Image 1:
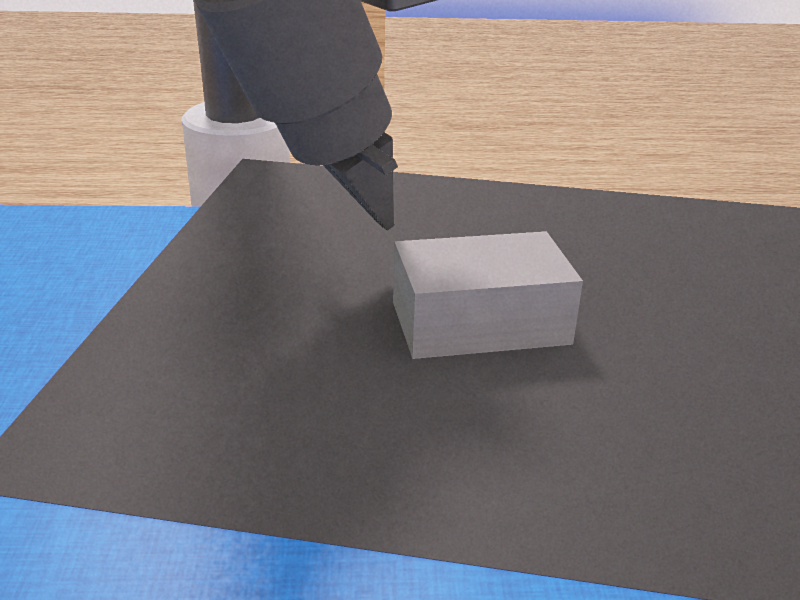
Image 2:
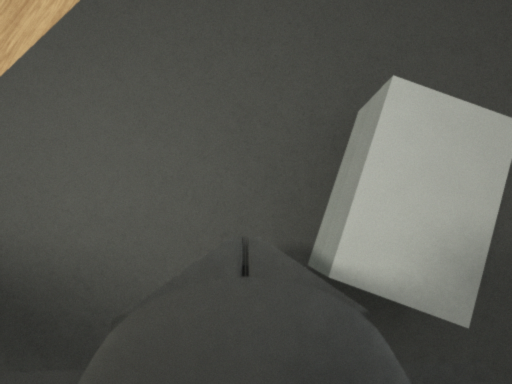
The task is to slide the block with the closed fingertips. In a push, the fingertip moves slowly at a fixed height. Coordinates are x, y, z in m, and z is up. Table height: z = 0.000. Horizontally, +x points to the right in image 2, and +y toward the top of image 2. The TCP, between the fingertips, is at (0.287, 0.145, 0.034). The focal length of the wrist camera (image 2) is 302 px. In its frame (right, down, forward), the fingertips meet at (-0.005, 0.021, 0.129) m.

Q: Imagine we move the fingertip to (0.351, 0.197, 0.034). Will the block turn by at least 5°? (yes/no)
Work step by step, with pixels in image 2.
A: The push goes from (245, 241) to (386, 124).
In image 2, it goes mostly right.
The center of mass is at (403, 200). Projected to the push's height, it's at (419, 197).
The push's line passes above the center of mass.
Pushing right, above the center of mass, turns it clockwise.
Answer: yes

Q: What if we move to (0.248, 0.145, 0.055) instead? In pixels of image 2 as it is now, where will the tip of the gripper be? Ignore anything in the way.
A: (133, 244)

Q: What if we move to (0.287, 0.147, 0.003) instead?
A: (245, 234)

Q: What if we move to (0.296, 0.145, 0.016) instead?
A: (263, 240)

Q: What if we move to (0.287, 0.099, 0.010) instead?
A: (244, 336)
